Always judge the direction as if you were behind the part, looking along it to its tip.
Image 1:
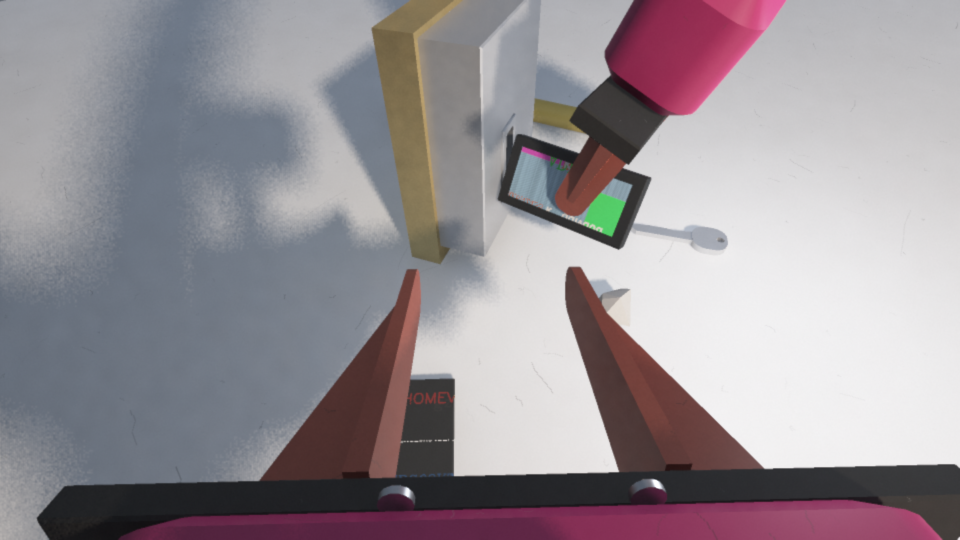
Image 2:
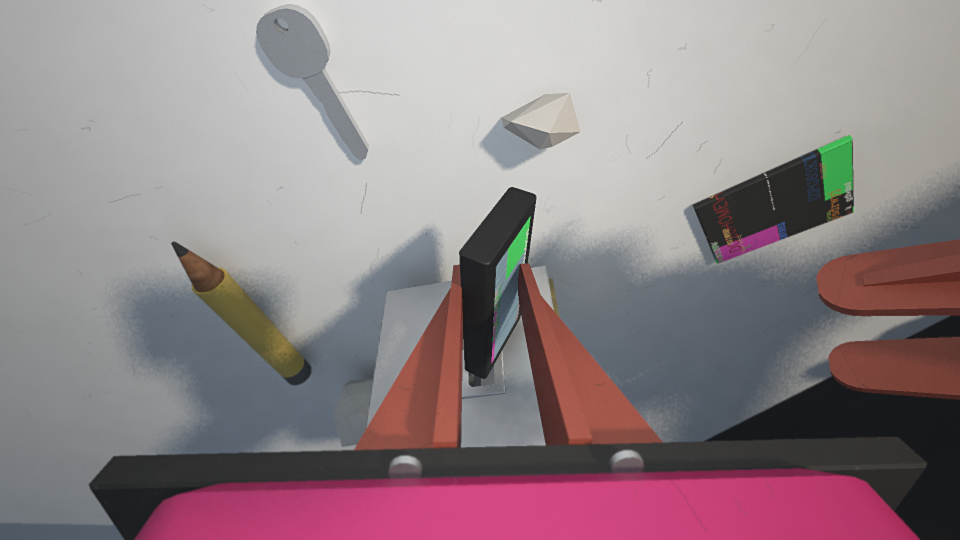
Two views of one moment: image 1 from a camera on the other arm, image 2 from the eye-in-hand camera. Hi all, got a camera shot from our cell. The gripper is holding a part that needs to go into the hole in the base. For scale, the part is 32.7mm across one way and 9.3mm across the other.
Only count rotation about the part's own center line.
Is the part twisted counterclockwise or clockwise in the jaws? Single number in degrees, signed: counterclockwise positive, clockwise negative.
-29
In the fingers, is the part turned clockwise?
yes
